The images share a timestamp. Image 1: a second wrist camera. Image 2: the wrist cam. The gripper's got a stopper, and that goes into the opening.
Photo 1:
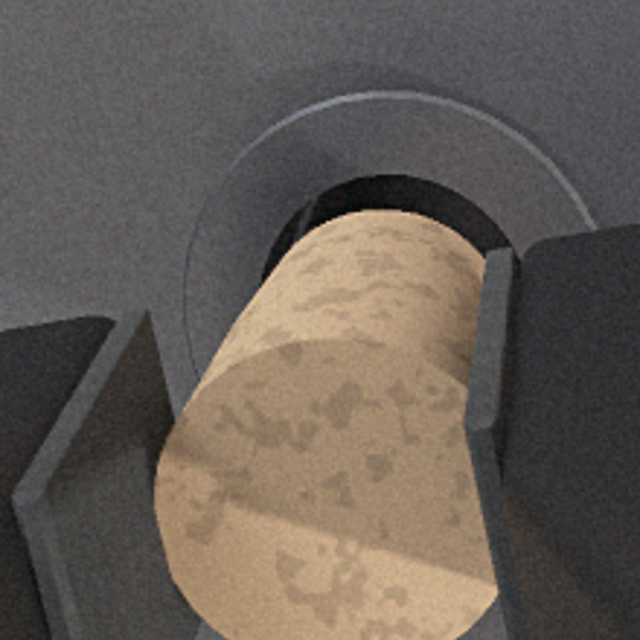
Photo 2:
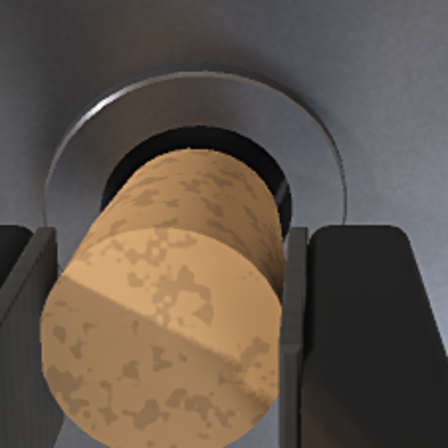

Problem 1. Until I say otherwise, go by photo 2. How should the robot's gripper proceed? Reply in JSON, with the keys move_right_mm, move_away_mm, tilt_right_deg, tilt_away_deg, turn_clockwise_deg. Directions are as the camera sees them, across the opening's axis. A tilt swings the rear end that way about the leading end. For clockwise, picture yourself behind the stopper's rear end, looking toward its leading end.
{"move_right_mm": 0.0, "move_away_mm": -0.1, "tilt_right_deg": 6, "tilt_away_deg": 7, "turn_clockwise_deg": 0}
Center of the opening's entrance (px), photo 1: (394, 312)
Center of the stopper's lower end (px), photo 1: (384, 326)
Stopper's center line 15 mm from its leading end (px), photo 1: (355, 440)
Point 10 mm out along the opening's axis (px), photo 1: (358, 365)
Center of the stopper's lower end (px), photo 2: (196, 228)
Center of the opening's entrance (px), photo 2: (197, 211)
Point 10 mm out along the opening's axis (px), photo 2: (195, 267)
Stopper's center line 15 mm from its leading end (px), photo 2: (176, 301)
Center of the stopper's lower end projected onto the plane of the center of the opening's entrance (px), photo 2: (196, 212)
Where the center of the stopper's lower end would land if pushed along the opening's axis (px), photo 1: (394, 311)
